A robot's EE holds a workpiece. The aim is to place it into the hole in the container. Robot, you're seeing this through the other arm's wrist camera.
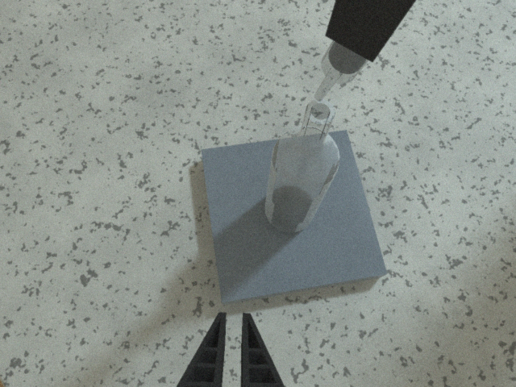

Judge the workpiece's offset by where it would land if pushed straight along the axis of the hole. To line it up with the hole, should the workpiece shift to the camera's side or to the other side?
the camera's side
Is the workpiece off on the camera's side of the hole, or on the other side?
the other side
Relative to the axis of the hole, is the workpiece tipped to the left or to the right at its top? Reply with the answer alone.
Right
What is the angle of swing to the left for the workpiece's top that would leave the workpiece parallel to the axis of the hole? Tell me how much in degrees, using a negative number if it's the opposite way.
11
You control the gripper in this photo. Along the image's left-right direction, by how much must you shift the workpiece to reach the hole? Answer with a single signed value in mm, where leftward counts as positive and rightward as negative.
-2 mm
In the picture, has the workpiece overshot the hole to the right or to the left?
It has overshot to the left.
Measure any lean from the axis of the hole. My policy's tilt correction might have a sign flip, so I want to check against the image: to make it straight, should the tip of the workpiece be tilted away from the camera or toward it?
The tip should be tilted toward the camera.
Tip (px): [318, 96]
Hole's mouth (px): [320, 111]
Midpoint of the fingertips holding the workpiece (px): [363, 25]
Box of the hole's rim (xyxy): [310, 103, 330, 119]
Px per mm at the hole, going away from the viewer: 2.1
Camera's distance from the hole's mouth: 16.7 cm
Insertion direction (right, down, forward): [-0.04, 0.35, 0.94]
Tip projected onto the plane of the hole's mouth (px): [317, 100]
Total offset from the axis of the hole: 5 mm
